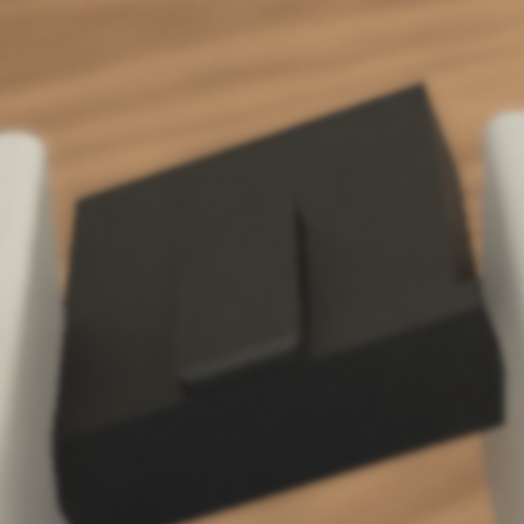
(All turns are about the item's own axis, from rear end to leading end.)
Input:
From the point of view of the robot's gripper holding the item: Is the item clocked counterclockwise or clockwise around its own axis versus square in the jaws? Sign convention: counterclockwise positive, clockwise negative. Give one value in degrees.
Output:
19

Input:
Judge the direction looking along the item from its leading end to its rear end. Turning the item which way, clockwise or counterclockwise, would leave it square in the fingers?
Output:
counterclockwise

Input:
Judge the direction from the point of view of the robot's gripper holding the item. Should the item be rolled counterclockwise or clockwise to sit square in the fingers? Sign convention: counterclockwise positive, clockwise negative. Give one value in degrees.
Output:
-19

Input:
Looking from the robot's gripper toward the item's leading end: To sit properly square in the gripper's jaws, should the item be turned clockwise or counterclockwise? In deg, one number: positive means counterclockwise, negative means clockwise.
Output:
-19
